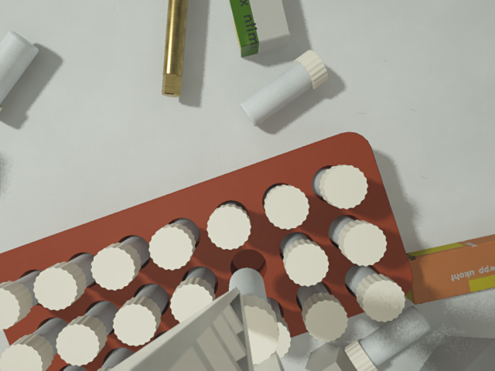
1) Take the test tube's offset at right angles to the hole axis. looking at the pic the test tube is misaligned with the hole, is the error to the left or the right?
to the left
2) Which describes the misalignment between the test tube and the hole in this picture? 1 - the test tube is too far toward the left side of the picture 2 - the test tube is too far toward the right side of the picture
1
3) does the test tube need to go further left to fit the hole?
no
